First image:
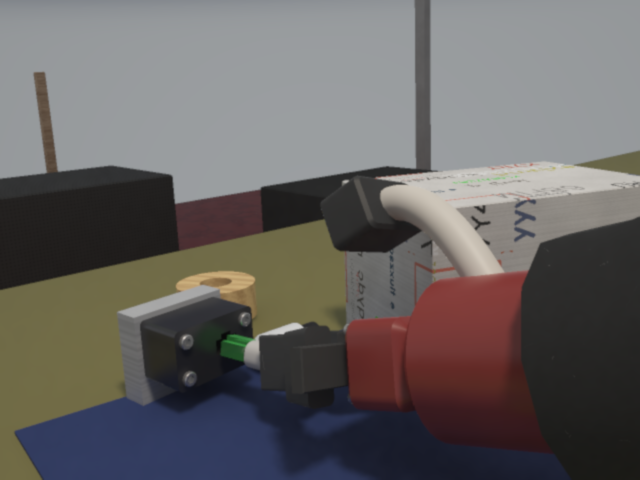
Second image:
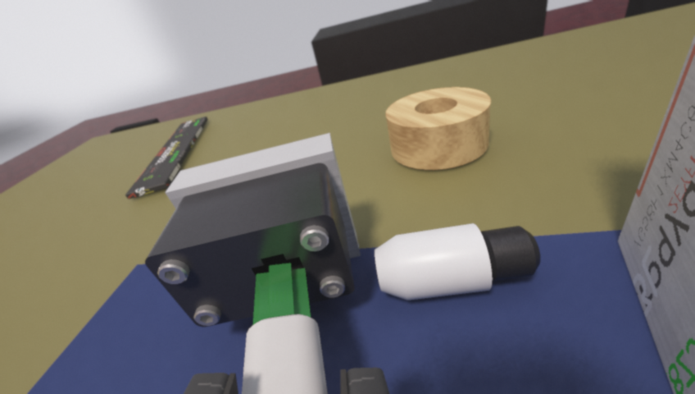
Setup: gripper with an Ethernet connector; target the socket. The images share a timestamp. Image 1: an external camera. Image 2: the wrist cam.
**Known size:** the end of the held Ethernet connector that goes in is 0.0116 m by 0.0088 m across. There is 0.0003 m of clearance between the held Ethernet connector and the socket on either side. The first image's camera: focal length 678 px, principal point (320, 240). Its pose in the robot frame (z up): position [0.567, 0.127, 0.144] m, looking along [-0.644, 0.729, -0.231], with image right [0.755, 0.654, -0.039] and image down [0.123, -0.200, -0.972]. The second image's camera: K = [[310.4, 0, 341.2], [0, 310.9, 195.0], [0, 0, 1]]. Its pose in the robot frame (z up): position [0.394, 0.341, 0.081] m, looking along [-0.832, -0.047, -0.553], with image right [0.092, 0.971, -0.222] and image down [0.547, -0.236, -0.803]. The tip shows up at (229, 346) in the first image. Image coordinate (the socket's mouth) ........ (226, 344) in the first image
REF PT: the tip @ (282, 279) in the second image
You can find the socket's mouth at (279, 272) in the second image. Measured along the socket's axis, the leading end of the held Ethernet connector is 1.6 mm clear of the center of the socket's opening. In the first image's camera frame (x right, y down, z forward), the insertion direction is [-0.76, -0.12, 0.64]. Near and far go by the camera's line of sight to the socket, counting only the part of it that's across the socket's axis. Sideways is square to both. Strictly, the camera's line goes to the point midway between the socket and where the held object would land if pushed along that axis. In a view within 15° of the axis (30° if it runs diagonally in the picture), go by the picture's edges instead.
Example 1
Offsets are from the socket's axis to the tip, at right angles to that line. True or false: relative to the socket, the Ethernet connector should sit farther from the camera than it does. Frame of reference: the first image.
False
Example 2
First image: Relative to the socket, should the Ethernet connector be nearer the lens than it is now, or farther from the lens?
Nearer
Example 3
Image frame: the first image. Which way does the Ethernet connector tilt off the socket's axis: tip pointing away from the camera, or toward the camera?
Toward
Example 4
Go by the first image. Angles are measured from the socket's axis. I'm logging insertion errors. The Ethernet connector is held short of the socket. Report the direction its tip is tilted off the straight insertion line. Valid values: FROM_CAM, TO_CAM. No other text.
TO_CAM
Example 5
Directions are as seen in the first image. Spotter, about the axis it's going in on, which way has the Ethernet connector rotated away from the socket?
Clockwise
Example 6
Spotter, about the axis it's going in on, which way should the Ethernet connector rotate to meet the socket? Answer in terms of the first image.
Counterclockwise
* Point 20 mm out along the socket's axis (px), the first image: (256, 354)
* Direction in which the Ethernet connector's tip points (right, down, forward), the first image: [-0.81, -0.10, 0.57]
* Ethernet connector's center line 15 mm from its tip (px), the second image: (283, 333)
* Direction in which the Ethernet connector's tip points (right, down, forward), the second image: [-0.18, -0.52, 0.84]
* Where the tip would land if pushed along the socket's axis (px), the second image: (282, 275)
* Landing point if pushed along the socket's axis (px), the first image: (227, 345)
